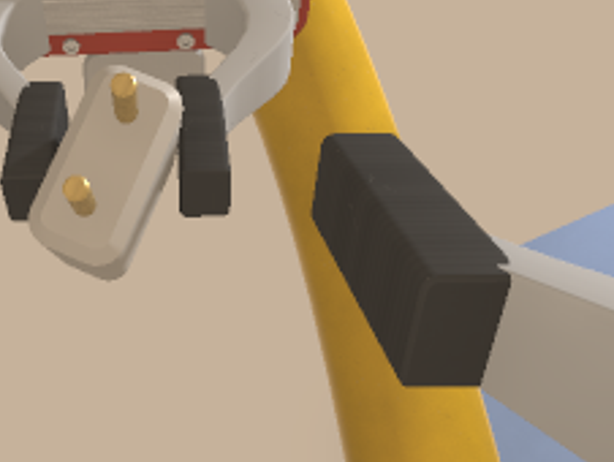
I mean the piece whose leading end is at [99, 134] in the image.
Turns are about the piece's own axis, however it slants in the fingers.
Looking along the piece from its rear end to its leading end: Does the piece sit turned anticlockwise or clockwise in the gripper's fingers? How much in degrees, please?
anticlockwise, 25°
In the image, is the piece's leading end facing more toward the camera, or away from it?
toward
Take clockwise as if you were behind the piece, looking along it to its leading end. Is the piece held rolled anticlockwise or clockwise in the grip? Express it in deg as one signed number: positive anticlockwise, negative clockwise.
+25
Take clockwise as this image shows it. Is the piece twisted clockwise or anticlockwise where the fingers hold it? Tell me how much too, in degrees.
clockwise, 25°
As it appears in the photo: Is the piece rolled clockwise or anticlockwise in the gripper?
clockwise
